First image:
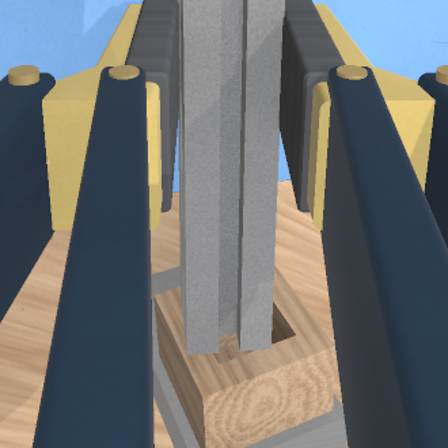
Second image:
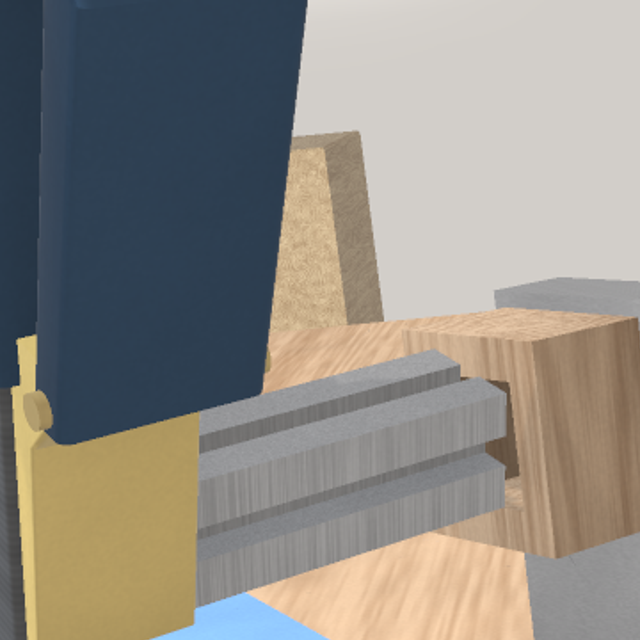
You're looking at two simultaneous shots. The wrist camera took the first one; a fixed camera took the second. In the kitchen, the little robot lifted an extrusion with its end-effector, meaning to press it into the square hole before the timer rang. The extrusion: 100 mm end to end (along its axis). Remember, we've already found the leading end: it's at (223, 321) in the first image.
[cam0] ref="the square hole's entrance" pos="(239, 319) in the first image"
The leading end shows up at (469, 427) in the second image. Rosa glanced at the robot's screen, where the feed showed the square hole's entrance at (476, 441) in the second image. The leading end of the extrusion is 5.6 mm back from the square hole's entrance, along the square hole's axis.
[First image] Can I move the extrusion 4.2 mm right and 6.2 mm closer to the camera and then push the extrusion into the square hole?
No. That move goes the wrong way. Swing the extrusion's rear end 2° left and 4° closer to the camera, pivoting on its leading end. Roll it 16° counterclockwise, as seen from its rear end. Move the extrusion 4.2 mm right and 6.2 mm farther from the camera. Then slide it straight in.
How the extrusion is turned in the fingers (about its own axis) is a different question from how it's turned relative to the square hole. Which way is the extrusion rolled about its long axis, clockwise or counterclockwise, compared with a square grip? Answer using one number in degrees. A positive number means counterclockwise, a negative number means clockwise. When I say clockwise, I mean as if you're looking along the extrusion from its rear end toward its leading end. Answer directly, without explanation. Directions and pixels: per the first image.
+6
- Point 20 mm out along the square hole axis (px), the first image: (238, 258)
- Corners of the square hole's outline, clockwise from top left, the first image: (186, 304), (258, 280), (296, 335), (218, 364)
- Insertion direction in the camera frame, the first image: [0.04, 0.92, 0.40]
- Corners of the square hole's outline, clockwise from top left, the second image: (430, 372), (509, 382), (524, 511), (445, 496)
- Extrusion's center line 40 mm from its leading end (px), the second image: (244, 493)
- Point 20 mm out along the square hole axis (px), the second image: (375, 468)
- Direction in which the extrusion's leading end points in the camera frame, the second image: [0.76, -0.25, 0.60]
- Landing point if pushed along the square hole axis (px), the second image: (496, 420)
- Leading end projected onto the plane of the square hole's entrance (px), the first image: (224, 338)
